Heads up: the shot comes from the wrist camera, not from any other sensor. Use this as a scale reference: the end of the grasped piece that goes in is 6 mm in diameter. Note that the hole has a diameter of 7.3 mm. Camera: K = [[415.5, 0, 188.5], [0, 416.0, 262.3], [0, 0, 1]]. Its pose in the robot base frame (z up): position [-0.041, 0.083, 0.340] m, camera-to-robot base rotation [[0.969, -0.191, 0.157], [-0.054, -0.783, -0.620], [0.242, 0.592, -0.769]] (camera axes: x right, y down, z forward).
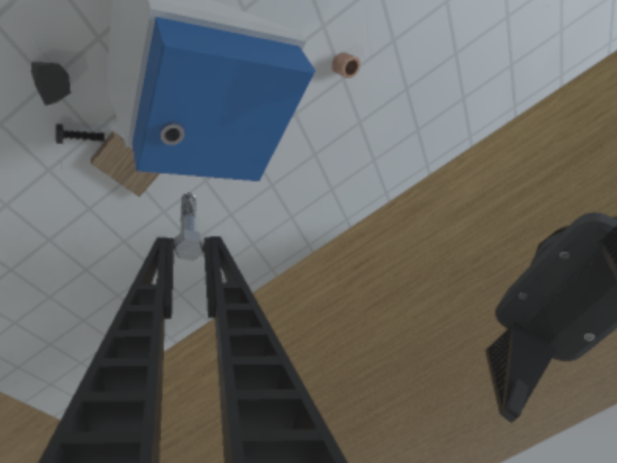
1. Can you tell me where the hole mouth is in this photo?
[172, 135]
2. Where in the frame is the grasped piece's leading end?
[188, 198]
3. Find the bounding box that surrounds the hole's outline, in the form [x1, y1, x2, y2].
[164, 128, 180, 141]
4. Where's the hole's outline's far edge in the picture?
[174, 141]
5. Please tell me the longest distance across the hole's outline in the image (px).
16
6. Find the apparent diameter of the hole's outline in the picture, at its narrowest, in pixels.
13
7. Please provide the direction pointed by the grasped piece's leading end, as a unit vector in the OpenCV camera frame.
[-0.01, -0.64, 0.77]
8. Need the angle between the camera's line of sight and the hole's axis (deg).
37.5
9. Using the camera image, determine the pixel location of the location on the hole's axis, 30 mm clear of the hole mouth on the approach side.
[183, 179]
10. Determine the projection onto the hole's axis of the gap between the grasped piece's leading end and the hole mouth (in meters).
0.0408
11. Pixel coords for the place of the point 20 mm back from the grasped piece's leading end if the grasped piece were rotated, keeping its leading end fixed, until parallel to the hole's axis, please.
[197, 237]
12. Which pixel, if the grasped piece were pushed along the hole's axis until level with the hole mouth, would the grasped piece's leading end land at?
[172, 135]
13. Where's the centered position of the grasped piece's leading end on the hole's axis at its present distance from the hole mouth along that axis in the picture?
[188, 198]
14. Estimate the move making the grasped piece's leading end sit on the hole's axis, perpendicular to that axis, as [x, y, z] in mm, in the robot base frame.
[0.0, 0.2, 0.1]
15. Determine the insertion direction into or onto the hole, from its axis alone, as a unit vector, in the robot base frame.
[0.07, 0.27, -0.96]
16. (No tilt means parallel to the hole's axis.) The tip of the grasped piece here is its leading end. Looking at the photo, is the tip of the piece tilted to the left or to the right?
To the right.
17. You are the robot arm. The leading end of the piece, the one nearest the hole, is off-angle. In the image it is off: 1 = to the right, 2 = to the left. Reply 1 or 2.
1
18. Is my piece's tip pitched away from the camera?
Yes.
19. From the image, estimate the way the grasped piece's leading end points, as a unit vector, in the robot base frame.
[0.24, 0.02, -0.97]
